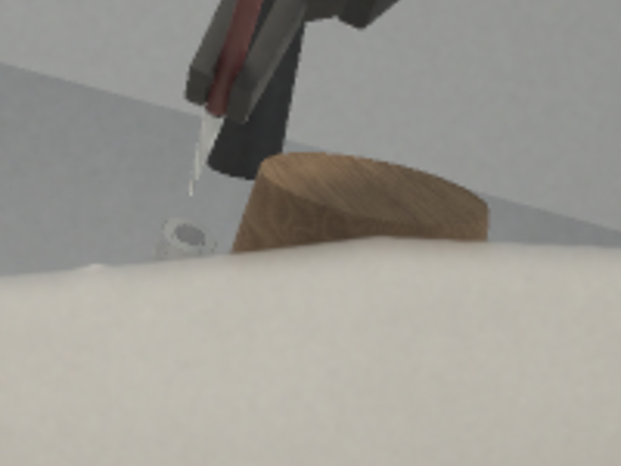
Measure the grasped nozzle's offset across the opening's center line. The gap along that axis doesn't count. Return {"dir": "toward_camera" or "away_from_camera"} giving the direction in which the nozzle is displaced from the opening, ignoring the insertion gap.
{"dir": "away_from_camera"}
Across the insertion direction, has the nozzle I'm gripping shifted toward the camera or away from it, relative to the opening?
It has shifted away from the camera.
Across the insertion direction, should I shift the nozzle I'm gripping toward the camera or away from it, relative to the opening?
I should shift it toward the camera.
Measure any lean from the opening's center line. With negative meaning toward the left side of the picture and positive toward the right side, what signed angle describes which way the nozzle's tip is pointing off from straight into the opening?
+1.9°
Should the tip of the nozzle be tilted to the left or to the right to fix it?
The tip should be tilted to the left.
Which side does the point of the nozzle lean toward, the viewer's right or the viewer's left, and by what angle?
The viewer's right, 1.9°
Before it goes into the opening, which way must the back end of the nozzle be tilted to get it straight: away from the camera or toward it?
The back end must be tilted 5.7° away from the camera.
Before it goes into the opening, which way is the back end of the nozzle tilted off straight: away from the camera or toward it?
The back end is tilted 5.7° toward the camera.
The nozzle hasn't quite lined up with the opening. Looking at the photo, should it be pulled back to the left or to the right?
It should be pulled back to the right.
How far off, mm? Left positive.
4 mm
